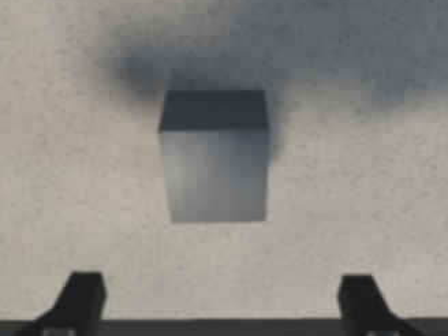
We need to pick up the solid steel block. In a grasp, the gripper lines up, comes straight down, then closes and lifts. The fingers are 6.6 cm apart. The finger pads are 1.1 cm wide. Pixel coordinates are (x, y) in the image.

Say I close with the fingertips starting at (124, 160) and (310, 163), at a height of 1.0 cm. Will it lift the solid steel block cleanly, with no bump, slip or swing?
Yes
